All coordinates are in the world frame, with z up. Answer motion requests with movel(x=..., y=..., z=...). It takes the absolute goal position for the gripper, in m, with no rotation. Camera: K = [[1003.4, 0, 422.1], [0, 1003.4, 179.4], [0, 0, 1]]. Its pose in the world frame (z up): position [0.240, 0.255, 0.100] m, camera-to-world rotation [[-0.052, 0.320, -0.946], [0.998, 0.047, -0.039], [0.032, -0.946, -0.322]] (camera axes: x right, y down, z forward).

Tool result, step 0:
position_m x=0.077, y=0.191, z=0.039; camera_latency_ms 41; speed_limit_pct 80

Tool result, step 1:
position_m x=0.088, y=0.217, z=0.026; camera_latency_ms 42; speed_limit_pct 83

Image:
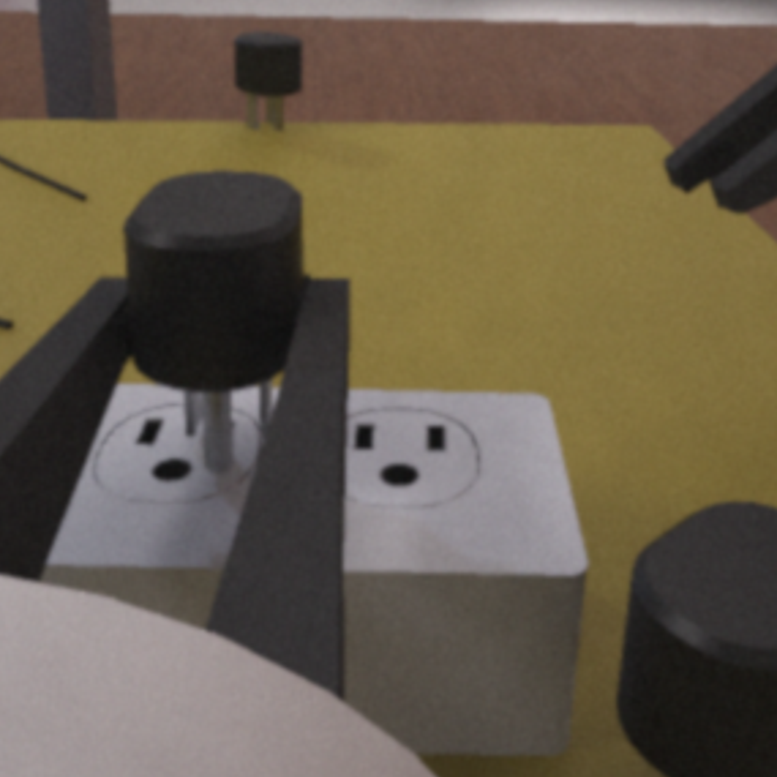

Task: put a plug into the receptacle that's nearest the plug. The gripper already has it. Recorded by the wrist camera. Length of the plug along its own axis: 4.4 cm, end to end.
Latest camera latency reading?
42 ms

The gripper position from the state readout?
x=0.088, y=0.217, z=0.026
